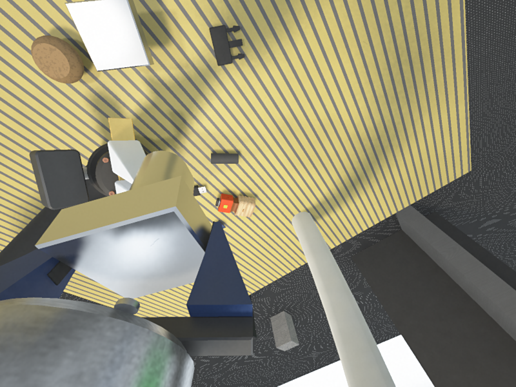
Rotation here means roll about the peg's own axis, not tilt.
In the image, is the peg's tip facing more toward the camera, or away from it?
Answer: away

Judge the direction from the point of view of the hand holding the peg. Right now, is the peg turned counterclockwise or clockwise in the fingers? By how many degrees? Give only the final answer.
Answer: counterclockwise, 14°
